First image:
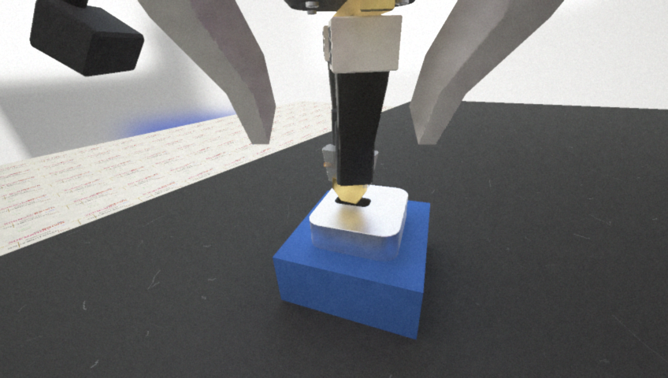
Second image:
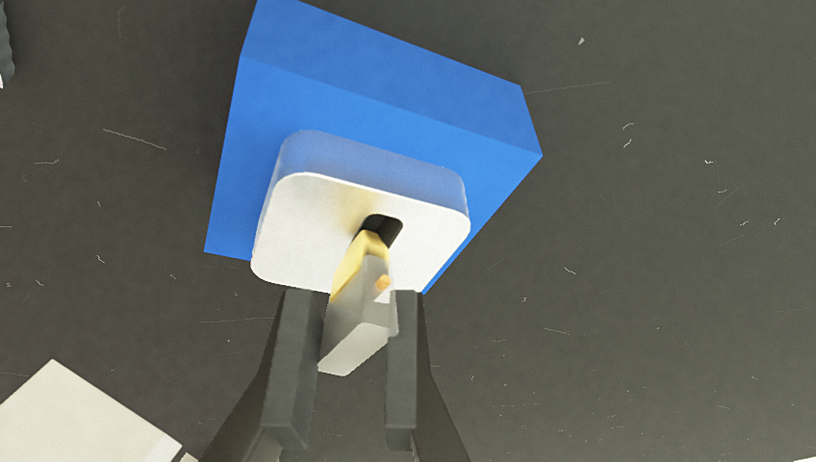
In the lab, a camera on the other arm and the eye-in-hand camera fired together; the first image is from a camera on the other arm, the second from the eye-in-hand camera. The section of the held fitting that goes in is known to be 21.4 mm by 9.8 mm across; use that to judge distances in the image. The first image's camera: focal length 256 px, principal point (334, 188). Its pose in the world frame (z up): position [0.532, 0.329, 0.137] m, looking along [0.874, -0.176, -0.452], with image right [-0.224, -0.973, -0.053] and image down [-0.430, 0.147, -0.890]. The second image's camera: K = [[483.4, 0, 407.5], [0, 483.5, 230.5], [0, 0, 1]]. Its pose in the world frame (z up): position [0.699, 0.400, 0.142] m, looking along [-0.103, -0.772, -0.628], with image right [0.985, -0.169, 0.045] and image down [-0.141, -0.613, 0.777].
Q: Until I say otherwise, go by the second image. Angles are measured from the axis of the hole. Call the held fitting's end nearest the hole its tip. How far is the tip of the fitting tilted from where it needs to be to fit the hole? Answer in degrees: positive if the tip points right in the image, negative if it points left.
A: +3°
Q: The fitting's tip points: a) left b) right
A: b
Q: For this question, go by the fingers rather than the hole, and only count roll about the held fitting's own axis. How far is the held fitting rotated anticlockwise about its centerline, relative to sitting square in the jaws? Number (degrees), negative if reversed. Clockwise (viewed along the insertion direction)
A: -30
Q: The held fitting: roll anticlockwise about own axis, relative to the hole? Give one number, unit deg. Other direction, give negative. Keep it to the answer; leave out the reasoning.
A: -6
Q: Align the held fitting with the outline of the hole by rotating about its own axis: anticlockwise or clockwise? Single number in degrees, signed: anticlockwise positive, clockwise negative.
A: 6
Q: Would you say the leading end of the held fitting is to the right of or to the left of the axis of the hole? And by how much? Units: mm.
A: 3.2 mm left
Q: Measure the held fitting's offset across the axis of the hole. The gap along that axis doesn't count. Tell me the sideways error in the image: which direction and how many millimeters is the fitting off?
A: Left, 3.2 mm
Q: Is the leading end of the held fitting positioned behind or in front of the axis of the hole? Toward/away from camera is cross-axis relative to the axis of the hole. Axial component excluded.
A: in front
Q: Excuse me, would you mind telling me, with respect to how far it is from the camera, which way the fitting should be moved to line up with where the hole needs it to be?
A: Farther from the camera
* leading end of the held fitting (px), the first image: (349, 199)
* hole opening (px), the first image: (352, 200)
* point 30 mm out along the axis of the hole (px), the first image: (351, 157)
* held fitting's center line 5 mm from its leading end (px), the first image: (349, 193)
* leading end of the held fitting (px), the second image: (362, 242)
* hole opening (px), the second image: (373, 239)
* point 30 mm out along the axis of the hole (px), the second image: (373, 330)
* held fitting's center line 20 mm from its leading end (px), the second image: (357, 302)
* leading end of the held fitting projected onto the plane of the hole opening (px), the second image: (362, 235)
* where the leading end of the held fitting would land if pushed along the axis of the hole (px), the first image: (349, 203)
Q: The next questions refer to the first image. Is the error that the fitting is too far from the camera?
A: No
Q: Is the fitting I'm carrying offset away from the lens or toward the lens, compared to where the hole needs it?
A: It's offset toward the lens.
